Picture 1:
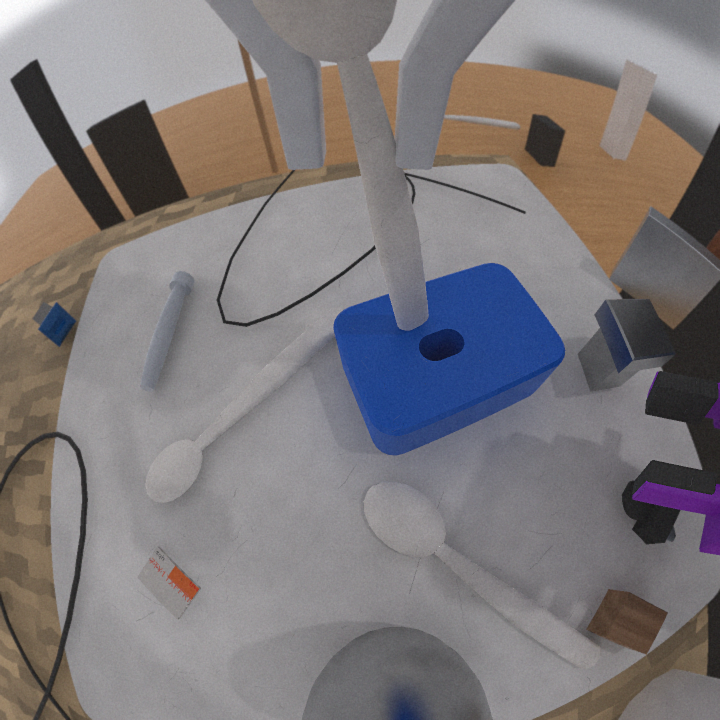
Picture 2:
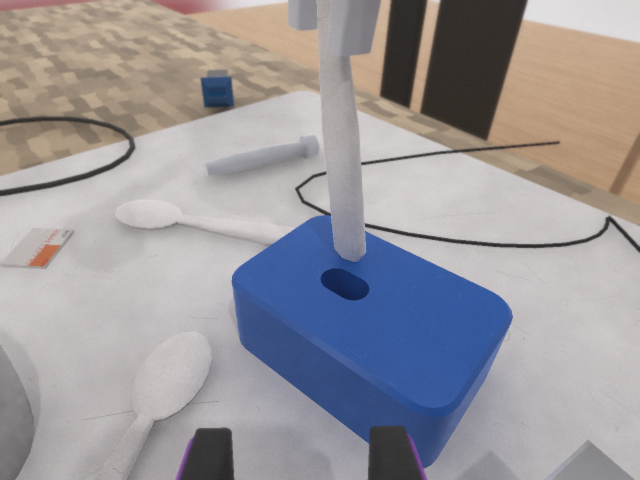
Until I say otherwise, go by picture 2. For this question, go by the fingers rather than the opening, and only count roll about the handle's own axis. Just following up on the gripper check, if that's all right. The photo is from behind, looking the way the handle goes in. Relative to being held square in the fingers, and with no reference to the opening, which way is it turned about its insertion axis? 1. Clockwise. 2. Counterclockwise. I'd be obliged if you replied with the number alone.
2
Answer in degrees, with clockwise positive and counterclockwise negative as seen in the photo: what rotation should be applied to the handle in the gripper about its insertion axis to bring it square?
+22°
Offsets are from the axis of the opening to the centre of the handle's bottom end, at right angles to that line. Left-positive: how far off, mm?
-1 mm
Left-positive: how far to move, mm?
1 mm
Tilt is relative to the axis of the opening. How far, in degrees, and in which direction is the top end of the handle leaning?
8° to the left
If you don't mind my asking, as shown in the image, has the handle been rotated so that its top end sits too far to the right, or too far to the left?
Its top end sits 8° too far to the left.
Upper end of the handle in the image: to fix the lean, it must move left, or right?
right
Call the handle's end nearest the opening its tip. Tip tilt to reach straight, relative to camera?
5° away from the camera.
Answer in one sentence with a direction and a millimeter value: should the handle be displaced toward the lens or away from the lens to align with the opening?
It should be displaced 15 mm toward the lens.
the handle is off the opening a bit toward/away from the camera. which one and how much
away, 15 mm
